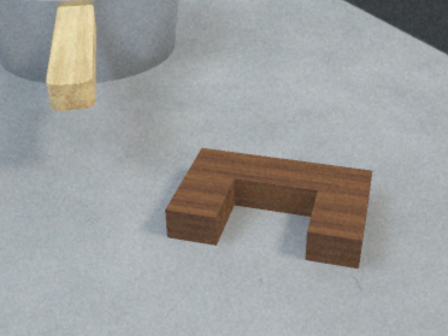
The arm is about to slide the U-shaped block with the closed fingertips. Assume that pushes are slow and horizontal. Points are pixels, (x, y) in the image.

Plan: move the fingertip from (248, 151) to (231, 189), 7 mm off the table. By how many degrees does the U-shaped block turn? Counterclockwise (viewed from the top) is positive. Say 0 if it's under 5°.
31
